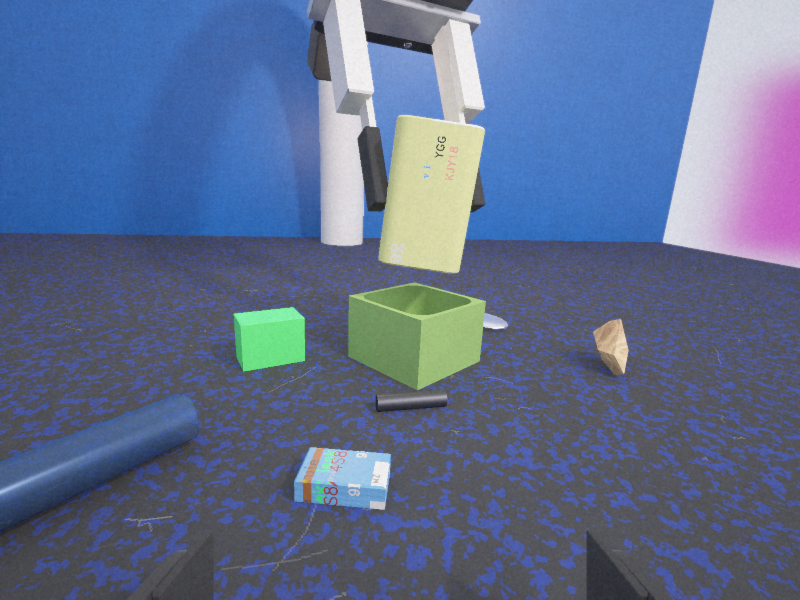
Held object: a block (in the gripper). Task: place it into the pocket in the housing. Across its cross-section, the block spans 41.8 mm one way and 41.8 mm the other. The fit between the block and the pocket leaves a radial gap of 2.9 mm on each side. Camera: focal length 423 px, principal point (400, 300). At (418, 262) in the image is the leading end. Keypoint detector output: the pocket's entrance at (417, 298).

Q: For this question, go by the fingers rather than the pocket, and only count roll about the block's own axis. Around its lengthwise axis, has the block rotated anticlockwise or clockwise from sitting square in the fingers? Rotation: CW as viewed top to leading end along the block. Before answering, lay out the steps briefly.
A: Across its leading end, its midline runs from (381, 256) to (455, 267)
Square in the fingers, that would run from (384, 260) to (449, 263)
So it's rolled about 29° clockwise
So: Clockwise
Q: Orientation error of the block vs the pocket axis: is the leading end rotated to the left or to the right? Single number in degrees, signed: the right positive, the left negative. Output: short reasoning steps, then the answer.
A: Leading end at (418, 262)
50 mm back along its center line: (433, 166)
If it were straight, that would be at (423, 165)
The difference has a component of 9.7 px to the right
At about 1.96 px/mm, that's 9.7 / 1.96 = 4.9 mm
Its top leans asin(4.9 / 50) = 6° that way, so its leading end points to the left
So: -6
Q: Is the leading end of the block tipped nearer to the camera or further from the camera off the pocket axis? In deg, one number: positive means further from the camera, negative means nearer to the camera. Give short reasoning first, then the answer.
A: If it were straight, the block would be seen about 79° from end-on
It's seen about 81° from end-on
Its top leans 81 - 79 = 2° further from the camera, so its leading end points nearer to the camera
So: -2
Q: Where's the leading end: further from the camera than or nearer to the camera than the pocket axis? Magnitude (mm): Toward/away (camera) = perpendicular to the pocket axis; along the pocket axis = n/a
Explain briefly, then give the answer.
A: Leading end at (418, 262), pocket at (417, 298)
Gap along the axis ≈ 19.5 mm
Pushed straight in, it lands at (416, 296)
Its miss has a component of 1.9 px further from the camera
Scale that way ≈ 0.48 px/mm
Offset = 1.9 / 0.48 = 4.0 mm
So: Further, 4.0 mm
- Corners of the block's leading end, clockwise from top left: (384, 251), (452, 261), (458, 274), (378, 262)
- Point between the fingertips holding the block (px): (429, 208)
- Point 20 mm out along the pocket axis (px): (419, 262)
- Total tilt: 6°
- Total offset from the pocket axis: 3.9 mm
